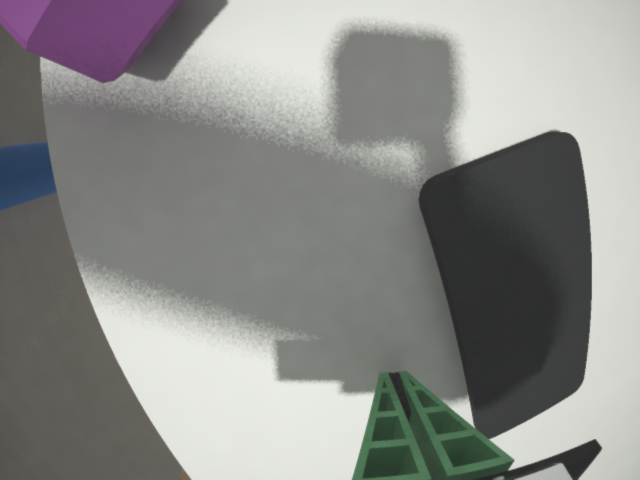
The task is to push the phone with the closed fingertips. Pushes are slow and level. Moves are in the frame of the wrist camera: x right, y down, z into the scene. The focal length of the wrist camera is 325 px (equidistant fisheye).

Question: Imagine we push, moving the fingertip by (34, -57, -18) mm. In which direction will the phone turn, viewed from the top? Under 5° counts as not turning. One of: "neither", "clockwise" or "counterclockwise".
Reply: clockwise
